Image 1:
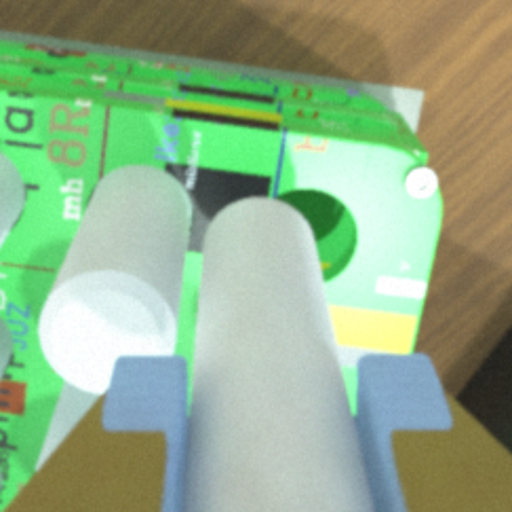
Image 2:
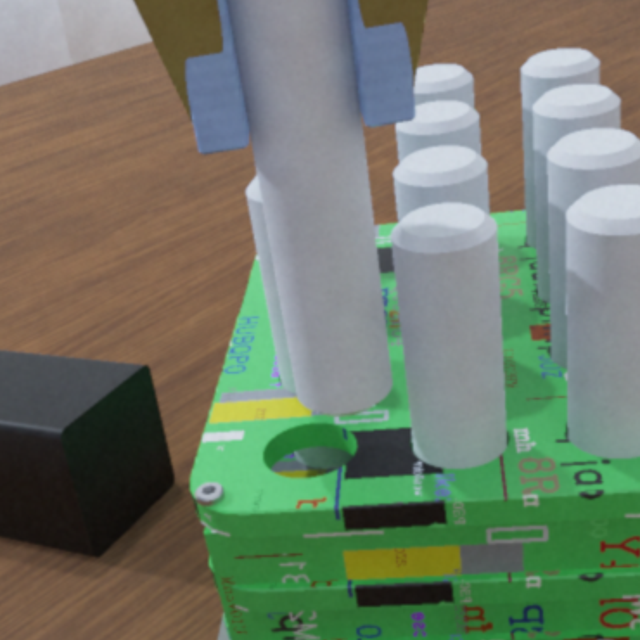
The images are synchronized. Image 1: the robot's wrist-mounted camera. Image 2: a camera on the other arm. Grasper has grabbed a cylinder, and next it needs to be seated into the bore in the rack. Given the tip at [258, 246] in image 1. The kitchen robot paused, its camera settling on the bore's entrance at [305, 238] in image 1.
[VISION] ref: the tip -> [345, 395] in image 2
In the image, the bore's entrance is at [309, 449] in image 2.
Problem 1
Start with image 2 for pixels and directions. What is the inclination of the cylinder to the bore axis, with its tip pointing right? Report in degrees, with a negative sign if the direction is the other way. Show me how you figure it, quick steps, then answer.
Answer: Tip at [345, 395]
50 mm back along its center line: [308, 143]
If it were straight, that would be at [308, 142]
The difference has a component of 0.9 px left
At about 6.04 px/mm, that's 0.9 / 6.04 = 0.1 mm
Its back end leans asin(0.1 / 50) = 0° that way
Answer: 0

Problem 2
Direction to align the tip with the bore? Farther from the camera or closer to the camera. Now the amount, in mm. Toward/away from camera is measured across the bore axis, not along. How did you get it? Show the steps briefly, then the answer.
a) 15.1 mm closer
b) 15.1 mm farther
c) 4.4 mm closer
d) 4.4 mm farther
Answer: Image 2: tip at [345, 395], bore at [309, 449]
Image 1: tip at [258, 246], bore at [305, 238]
Let g be the gap along the axis, d the offset away from image 2's camera, and s the offset to the right in image 2
s ≈ 8.8 mm
In image 2 it looks 9.1 mm out along the axis: 0.82 g + 0.57 d - 0.01 s = 9.1
In image 1 it looks -0.1 mm out along the axis: 0.38 g + 0.91 d - 0.17 s = -0.1
Solving: g = 14.3 mm, d = -4.4 mm
Answer: d

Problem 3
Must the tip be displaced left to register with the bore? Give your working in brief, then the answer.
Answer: Tip at [345, 395], bore at [309, 449]
Gap along the axis ≈ 14.3 mm
Pushed straight in, it lands at [354, 455]
Its miss has a component of 43.6 px right
Scale that way ≈ 4.97 px/mm
Offset = 43.6 / 4.97 = 8.8 mm
Answer: Yes
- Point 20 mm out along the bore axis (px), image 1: [313, 284]
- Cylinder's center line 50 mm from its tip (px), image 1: [269, 408]
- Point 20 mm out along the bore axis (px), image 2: [294, 365]
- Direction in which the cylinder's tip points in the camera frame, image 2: [0.15, 0.82, 0.55]
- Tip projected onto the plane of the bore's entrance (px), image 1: [256, 216]
